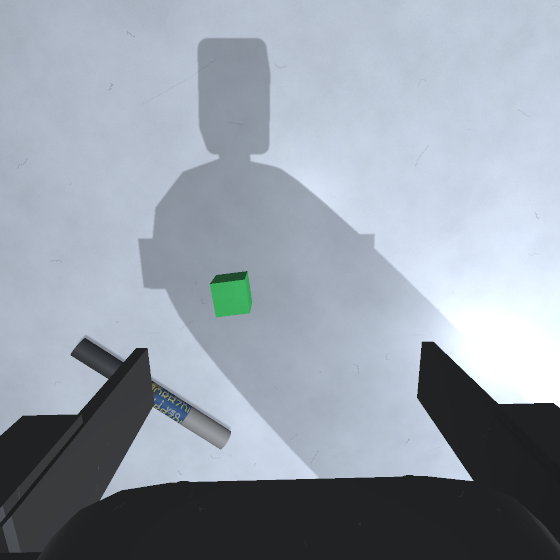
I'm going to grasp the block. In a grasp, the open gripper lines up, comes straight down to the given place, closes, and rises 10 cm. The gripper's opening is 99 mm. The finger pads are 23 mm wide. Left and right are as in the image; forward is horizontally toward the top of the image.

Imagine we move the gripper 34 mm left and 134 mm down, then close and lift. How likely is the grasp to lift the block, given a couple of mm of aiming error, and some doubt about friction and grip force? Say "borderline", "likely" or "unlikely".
likely
